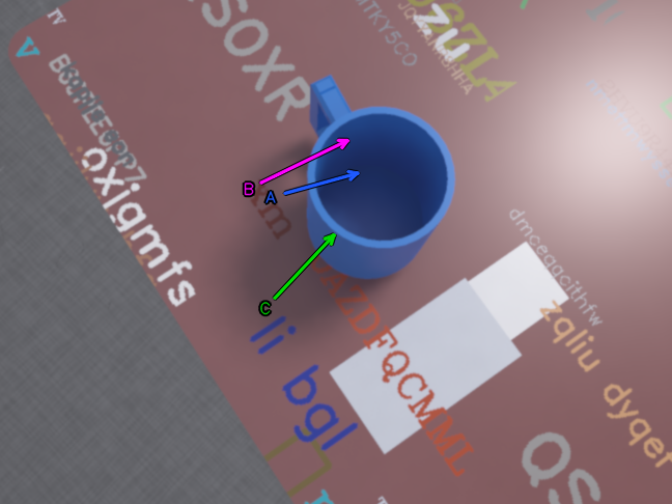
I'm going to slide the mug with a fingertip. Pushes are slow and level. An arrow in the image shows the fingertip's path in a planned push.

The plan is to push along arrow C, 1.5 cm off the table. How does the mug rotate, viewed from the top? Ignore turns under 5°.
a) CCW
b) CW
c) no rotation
c
